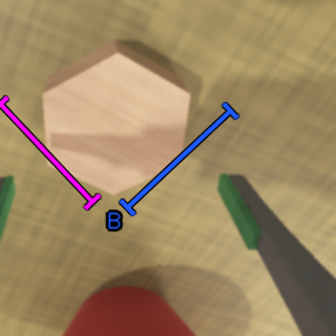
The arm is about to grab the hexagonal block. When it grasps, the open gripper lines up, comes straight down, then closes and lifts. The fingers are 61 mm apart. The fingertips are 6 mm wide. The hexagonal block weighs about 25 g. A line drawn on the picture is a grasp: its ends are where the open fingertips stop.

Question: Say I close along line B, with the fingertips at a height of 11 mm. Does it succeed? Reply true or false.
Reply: false
